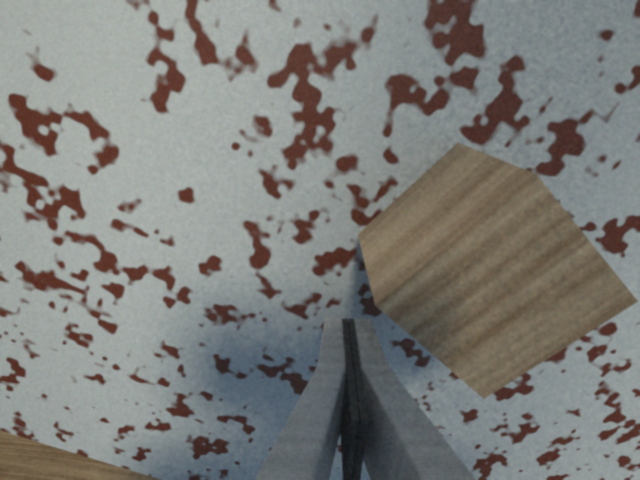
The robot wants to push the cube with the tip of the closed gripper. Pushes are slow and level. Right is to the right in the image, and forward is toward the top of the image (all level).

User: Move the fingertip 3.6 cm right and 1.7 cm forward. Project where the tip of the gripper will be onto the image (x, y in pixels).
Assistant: (476, 303)

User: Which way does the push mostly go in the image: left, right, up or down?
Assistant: right

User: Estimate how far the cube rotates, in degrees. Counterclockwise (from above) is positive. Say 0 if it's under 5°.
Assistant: 42
